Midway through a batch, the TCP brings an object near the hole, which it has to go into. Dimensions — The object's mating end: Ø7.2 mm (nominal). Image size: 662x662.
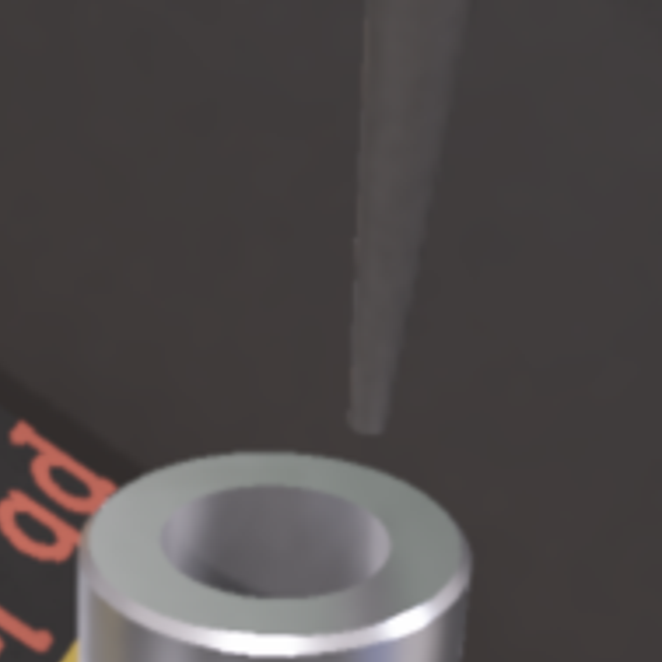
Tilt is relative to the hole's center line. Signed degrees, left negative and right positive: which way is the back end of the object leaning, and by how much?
+2°
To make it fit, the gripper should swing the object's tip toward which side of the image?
Right
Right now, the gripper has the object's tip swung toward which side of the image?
Left
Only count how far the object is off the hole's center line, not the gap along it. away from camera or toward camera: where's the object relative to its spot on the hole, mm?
away from camera, 5.3 mm
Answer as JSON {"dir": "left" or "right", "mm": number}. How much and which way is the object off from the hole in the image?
{"dir": "right", "mm": 3.2}
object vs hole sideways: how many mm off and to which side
3.2 mm, right
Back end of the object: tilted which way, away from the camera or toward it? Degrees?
Toward the camera, 7°
